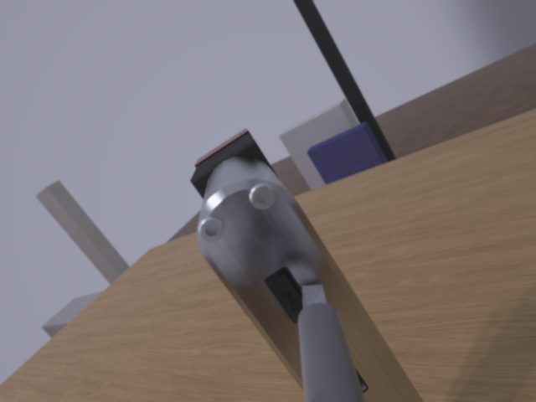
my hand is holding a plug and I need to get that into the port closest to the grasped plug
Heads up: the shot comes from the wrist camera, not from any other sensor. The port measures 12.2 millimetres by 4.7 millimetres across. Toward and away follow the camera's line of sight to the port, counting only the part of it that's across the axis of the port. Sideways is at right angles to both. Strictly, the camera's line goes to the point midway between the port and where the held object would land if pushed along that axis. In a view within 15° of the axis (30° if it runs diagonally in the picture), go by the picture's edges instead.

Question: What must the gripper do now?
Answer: Swing the plug's back end 8 deg right, pivoting on its tip. Twist it 27 deg counterclockwise, as seen from its back end. Shift the plug 3.6 mm left and 4.7 mm to the near side. Then push it straight in.

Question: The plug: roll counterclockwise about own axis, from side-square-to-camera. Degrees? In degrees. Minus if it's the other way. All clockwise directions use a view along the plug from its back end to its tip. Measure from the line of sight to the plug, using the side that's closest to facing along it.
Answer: -6

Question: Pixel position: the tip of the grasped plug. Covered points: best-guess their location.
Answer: [313, 308]

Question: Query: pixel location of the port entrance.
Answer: [290, 295]

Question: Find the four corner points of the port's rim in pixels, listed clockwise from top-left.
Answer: [266, 280], [285, 268], [313, 310], [295, 321]

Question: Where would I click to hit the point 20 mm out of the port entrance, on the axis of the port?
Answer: [310, 352]

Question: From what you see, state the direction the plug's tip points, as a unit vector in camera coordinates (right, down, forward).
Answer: [0.01, -0.29, 0.96]

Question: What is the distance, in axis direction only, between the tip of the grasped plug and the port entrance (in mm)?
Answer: 0.7

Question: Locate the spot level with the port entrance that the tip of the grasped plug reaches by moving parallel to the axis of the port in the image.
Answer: [312, 307]

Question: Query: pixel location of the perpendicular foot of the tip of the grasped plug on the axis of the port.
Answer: [291, 297]

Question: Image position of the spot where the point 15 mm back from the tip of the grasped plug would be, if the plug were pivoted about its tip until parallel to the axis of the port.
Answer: [332, 350]
